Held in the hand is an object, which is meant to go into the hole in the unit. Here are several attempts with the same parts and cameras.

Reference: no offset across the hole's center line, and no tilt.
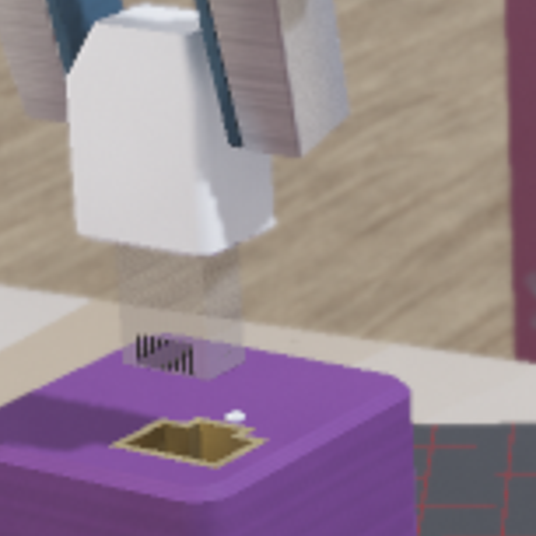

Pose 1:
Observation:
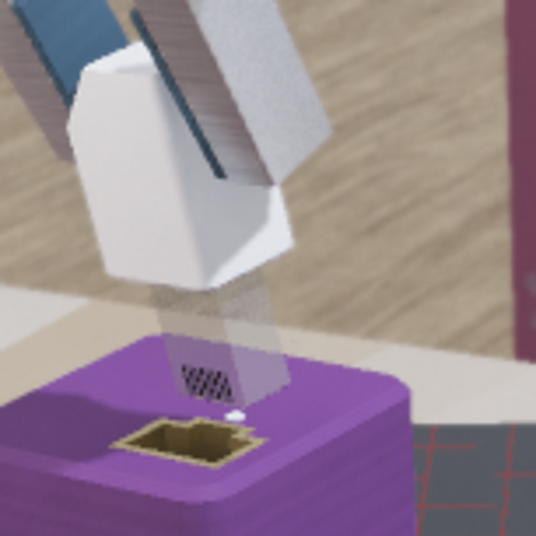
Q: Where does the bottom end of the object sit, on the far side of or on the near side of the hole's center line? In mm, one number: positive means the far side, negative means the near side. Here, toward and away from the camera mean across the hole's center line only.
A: -1.4
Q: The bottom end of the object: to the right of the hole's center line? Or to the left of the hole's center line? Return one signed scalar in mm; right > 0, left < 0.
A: 5.3
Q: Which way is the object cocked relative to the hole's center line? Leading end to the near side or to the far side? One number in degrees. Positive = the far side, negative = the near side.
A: 1
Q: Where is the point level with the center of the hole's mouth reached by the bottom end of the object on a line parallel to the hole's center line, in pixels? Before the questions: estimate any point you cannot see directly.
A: [238, 444]
